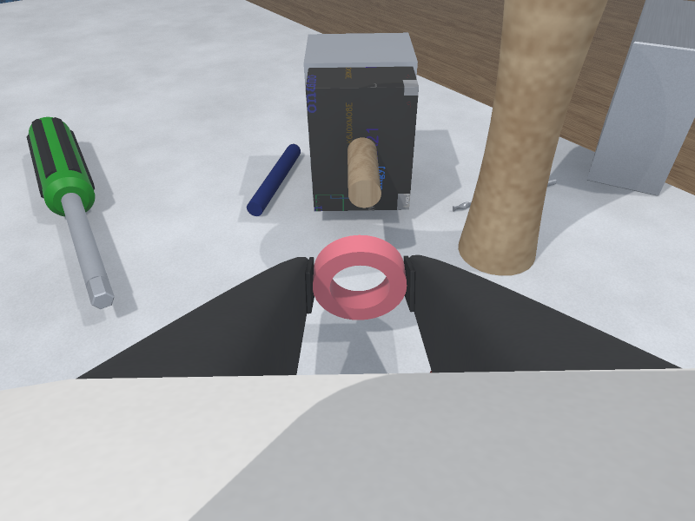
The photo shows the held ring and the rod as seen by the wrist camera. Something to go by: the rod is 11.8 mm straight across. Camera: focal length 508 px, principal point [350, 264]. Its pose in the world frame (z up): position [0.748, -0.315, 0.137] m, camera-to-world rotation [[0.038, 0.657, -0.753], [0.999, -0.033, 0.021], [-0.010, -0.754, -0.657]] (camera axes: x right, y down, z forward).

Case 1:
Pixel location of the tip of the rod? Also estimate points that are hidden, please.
[364, 194]
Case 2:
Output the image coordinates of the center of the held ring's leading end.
[359, 270]
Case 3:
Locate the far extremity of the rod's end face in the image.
[365, 207]
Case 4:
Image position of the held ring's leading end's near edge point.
[356, 234]
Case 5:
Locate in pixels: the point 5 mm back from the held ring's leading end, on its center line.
[359, 280]
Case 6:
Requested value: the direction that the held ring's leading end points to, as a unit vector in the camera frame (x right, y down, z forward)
[-0.01, -0.66, 0.75]
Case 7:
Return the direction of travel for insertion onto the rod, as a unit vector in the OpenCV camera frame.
[-0.01, -0.66, 0.75]
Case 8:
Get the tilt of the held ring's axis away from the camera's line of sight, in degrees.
41.8
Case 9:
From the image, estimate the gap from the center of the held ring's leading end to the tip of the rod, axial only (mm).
28.5
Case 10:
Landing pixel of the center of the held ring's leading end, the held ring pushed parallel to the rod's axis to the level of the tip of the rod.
[357, 219]
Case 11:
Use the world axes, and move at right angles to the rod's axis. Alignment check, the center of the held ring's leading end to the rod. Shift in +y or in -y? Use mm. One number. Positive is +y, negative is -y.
2.8
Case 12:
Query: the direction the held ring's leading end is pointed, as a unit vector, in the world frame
[-1.00, 0.02, 0.00]
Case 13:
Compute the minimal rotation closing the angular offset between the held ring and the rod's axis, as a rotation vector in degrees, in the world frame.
[0, 0, 0]
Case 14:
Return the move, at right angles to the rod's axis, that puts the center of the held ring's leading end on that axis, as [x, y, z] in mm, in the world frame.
[0.1, 2.8, 10.9]
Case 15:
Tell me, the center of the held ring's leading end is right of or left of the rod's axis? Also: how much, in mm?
3.3 mm left
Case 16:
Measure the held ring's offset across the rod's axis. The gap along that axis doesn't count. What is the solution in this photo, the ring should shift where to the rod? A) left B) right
B
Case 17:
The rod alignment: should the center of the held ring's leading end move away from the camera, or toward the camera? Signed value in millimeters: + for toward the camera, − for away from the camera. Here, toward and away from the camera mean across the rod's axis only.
10.7
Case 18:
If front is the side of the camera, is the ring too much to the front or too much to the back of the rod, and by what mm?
Too much to the back, 10.7 mm.
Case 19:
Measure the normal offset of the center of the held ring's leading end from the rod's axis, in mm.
11.2
